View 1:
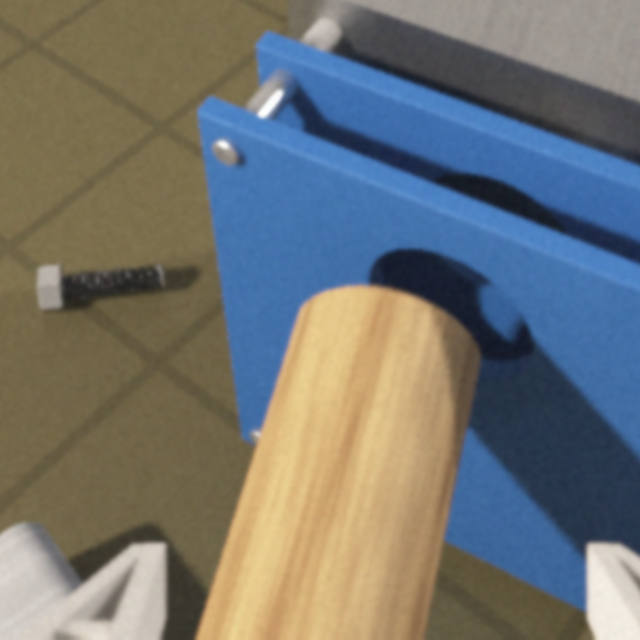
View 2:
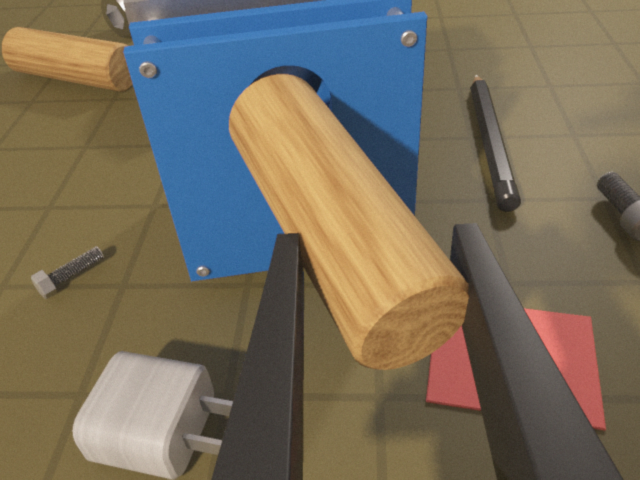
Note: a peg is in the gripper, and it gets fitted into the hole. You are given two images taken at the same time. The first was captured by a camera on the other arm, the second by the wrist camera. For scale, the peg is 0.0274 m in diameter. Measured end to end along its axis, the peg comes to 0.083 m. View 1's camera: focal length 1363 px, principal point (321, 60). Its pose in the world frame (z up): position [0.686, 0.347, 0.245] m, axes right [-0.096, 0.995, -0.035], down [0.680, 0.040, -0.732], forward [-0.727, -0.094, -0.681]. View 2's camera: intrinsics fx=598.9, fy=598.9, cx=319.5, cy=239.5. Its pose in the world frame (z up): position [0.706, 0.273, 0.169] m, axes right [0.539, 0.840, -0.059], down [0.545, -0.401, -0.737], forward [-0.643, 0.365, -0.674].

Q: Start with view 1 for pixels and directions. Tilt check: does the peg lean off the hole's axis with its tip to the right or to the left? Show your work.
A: Tip at (389, 335)
30 mm back along its center line: (339, 527)
If it were straight, that would be at (284, 499)
The difference has a component of 61.6 px to the right
At about 7.66 px/mm, that's 61.6 / 7.66 = 8.0 mm
Its back end leans asin(8.0 / 30) = 15° that way, so its tip points to the left
Answer: Left

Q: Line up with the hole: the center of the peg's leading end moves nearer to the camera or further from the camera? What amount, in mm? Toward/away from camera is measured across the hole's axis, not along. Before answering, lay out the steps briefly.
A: View 1: tip at (389, 335), hole at (448, 315)
View 2: tip at (273, 115), hole at (287, 107)
Let g be the gap along the axis, d the offset away from view 1's camera, and s the offset to the right in view 1
s ≈ -5.8 mm
In view 1 it looks 7.1 mm out along the axis: 0.84 g + 0.54 d + 0.01 s = 7.1
In view 2 it looks 1.4 mm out along the axis: 0.5 g + 0.8 d + 0.33 s = 1.4
Solving: g = 9.8 mm, d = -2.0 mm
Answer: 2.0 mm further
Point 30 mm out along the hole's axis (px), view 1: (352, 472)
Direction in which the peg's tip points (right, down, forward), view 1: [0.25, -0.71, 0.65]
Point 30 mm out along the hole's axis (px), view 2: (299, 163)
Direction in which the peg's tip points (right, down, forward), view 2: [-0.40, -0.65, 0.65]
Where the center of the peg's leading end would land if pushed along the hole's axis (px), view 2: (270, 99)
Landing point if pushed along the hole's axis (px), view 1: (420, 288)

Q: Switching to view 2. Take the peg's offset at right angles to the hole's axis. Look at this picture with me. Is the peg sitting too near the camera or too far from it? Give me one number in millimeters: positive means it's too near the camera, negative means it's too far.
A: +3.9 mm

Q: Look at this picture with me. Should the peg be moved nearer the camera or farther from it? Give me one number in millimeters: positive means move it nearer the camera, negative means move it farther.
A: -3.9 mm

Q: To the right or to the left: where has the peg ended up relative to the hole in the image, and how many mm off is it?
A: To the left, 4.7 mm

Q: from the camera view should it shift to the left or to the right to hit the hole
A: to the right

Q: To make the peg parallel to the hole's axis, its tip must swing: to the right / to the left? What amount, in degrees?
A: 15 degrees right

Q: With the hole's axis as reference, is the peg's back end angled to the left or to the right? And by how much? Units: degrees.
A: 15 degrees right
